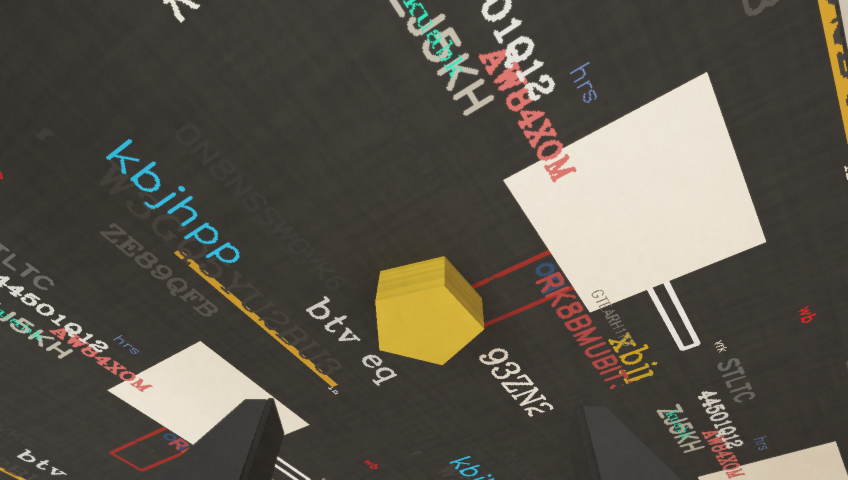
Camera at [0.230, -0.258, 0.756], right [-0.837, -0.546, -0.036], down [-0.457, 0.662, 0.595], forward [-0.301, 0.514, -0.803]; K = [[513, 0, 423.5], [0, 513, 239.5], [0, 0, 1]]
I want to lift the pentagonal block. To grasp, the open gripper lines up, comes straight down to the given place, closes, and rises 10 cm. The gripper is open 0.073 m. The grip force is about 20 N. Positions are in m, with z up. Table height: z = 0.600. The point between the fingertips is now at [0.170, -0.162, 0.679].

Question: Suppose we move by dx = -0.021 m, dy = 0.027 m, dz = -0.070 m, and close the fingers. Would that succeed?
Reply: Yes.

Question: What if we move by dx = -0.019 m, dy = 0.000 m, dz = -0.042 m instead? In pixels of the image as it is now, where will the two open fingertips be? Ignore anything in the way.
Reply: [366, 325] and [589, 328]

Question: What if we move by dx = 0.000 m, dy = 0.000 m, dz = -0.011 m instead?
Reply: [290, 378] and [562, 384]

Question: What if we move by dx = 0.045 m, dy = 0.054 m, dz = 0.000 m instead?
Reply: [56, 452] and [313, 459]
